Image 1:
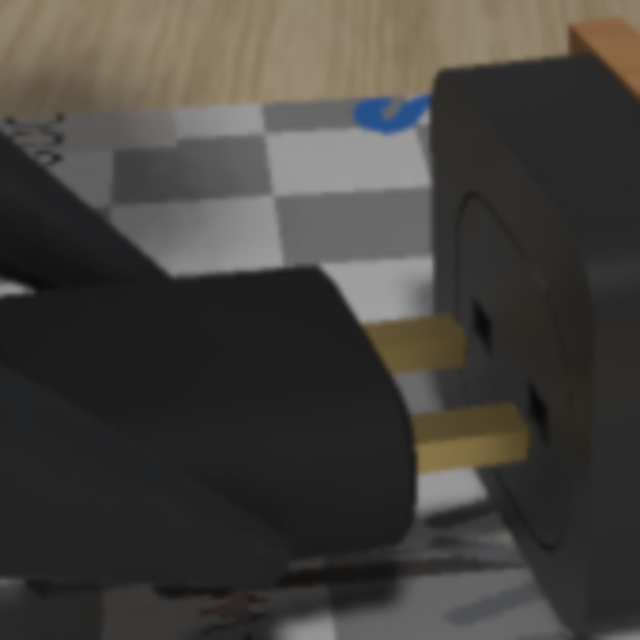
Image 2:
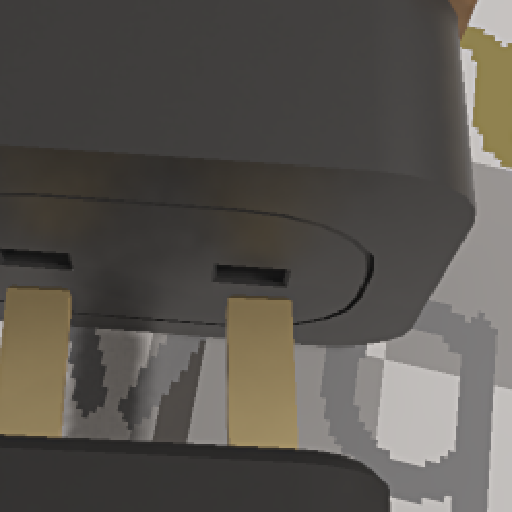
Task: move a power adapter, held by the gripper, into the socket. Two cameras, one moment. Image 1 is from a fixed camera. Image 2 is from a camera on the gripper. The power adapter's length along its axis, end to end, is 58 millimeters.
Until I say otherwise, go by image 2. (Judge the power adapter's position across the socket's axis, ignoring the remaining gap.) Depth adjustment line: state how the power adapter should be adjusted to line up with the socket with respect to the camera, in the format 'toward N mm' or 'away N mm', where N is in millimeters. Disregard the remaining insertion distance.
toward 1.0 mm
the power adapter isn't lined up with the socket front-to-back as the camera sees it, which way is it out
back, away from the camera
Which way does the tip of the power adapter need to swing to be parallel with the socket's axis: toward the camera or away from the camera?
Toward
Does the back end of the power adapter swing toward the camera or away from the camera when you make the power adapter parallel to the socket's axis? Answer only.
Away
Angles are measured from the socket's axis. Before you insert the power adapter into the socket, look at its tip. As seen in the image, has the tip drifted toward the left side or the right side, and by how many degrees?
The left side, 2.4 degrees
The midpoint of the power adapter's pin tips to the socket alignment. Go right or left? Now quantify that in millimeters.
Left, 1.0 mm
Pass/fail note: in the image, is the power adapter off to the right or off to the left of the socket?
Off to the right
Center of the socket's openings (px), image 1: [508, 368]
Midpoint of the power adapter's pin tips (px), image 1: [490, 383]
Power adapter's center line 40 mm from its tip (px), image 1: [158, 423]
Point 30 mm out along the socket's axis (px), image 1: [262, 406]
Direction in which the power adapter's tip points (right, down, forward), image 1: [0.93, -0.12, 0.34]
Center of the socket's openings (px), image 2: [141, 267]
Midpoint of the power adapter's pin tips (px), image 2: [148, 296]
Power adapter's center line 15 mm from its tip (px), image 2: [143, 456]
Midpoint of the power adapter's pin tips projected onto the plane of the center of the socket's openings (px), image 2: [150, 271]
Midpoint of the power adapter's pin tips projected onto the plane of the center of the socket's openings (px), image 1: [510, 380]
